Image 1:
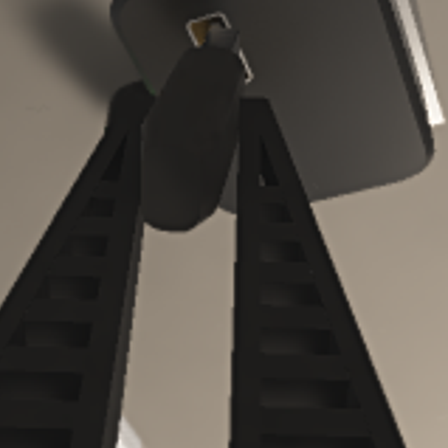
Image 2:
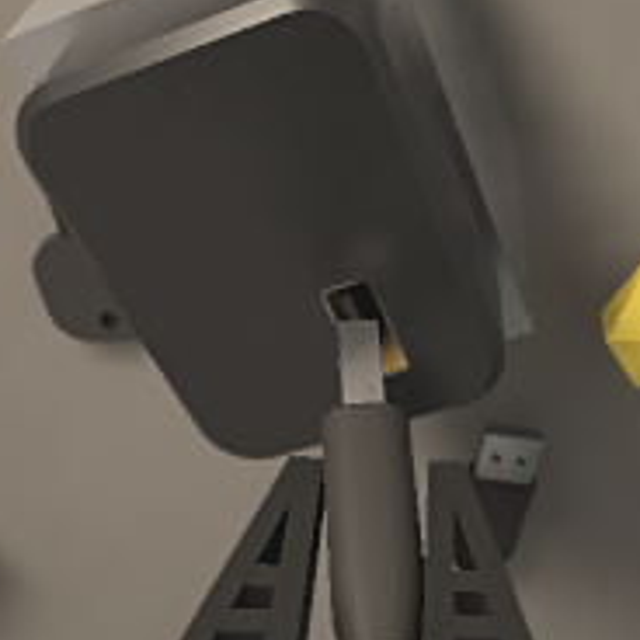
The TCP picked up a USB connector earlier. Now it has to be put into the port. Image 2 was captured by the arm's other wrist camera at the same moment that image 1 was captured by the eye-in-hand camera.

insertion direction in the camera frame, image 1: [0.02, -0.65, 0.76]
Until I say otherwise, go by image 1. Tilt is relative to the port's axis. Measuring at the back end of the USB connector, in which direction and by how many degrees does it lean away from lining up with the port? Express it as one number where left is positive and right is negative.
+7°
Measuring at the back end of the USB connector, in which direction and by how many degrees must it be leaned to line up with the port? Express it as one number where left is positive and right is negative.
-7°
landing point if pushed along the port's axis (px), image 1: (224, 50)
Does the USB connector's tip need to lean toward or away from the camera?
It needs to lean toward the camera.
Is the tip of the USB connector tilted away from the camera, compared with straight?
Yes
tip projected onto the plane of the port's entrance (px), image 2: (360, 333)
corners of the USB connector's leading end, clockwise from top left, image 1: (209, 26), (240, 28), (236, 104), (207, 101)
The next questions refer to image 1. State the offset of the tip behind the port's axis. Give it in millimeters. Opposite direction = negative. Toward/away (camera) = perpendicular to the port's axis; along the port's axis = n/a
-0.4
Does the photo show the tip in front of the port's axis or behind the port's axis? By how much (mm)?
in front, 0.4 mm
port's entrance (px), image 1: (220, 52)
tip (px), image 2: (358, 352)
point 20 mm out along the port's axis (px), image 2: (355, 440)
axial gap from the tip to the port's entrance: 3.9 mm
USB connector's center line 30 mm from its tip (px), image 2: (377, 587)
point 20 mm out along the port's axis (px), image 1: (214, 140)
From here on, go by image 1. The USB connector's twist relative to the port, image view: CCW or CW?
CW
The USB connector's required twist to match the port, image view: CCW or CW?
CCW
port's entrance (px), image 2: (366, 330)
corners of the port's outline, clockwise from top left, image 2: (323, 293), (366, 279), (407, 366), (366, 378)
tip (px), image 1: (223, 65)
